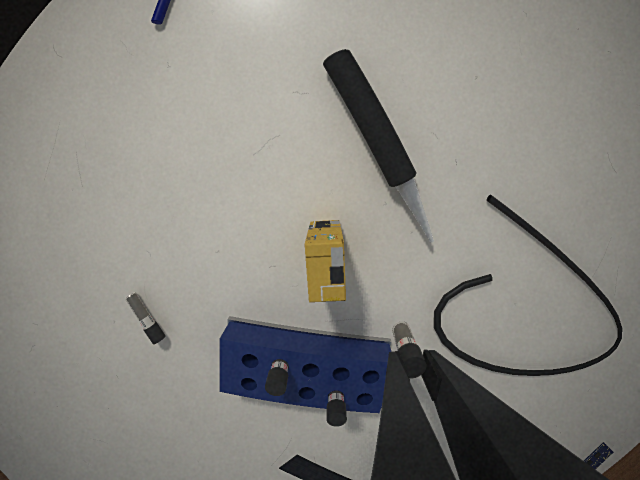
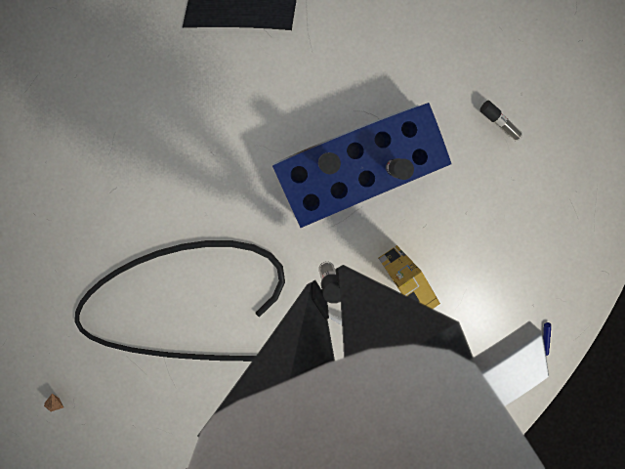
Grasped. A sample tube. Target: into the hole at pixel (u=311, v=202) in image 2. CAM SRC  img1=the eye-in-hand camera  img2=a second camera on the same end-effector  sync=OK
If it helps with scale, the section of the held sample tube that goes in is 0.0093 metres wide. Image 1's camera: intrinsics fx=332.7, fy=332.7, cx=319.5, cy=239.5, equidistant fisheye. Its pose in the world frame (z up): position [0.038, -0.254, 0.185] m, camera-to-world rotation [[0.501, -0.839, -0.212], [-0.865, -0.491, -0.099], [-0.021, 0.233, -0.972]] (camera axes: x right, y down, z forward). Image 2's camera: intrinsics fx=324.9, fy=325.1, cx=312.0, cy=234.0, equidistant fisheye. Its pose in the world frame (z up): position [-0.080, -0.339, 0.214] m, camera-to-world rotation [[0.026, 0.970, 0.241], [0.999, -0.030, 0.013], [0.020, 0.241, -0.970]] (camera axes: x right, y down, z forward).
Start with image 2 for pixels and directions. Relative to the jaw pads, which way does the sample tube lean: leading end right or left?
Left
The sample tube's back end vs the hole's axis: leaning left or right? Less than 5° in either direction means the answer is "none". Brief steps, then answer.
Leading end at [326, 268]
30 mm back along its center line: [332, 287]
If it were straight, that would be at [330, 288]
The difference has a component of 2.8 px right
At about 1.99 px/mm, that's 2.8 / 1.99 = 1.4 mm
Its back end leans asin(1.4 / 30) = 3° that way, so its leading end points left
Final answer: none
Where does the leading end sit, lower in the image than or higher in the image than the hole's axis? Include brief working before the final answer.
Leading end at [326, 268], hole at [311, 202]
Gap along the axis ≈ 7.7 mm
Pushed straight in, it lands at [325, 264]
Its miss has a component of 61.8 px toward the bottom of the picture
Scale that way ≈ 1.63 px/mm
Offset = 61.8 / 1.63 = 37.9 mm
Final answer: Lower
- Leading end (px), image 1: [400, 328]
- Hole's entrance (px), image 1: [370, 377]
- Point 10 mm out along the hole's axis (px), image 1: [372, 387]
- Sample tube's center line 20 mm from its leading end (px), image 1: [407, 348]
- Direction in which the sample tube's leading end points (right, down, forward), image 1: [0.07, -0.22, 0.97]
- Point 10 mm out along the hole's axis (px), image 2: [311, 205]
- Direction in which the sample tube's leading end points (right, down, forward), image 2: [-0.07, -0.23, 0.97]
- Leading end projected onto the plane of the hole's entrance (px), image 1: [397, 321]
